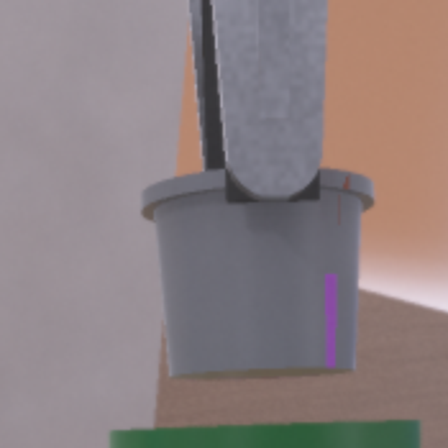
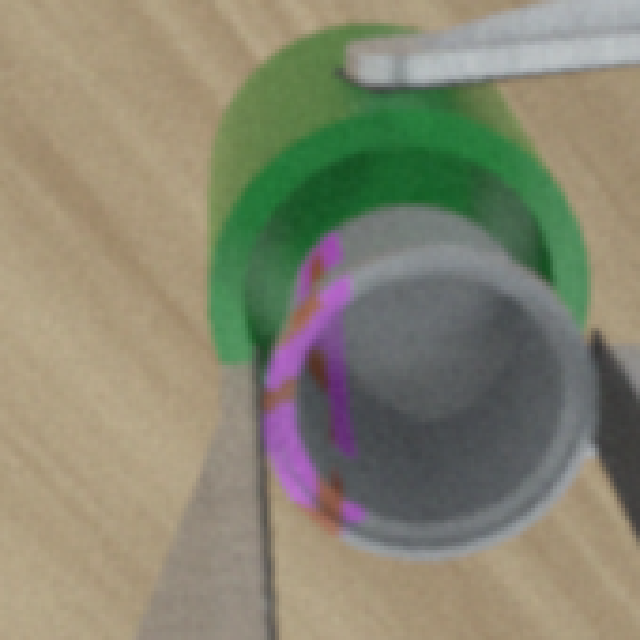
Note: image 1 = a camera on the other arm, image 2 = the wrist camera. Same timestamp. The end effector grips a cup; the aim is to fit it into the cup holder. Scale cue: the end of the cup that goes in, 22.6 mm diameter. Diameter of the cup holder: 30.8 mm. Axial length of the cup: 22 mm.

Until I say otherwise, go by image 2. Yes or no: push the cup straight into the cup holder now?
Yes. It's lined up and straight, so guide it straight in.
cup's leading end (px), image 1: (261, 374)
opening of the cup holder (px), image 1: (263, 426)
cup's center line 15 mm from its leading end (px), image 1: (258, 249)
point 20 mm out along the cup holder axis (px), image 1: (258, 260)
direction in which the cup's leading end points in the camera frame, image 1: [0.03, 1.00, 0.07]
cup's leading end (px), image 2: (406, 321)
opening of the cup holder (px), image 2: (400, 299)
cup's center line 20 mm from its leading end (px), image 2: (429, 403)
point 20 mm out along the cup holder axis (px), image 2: (421, 375)
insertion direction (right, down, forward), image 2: [-0.07, -0.41, 0.91]
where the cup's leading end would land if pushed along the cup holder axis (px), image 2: (400, 299)
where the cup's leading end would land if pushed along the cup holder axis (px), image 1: (263, 426)

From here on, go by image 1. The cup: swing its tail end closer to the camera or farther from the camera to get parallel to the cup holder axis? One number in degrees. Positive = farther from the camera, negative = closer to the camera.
0.0
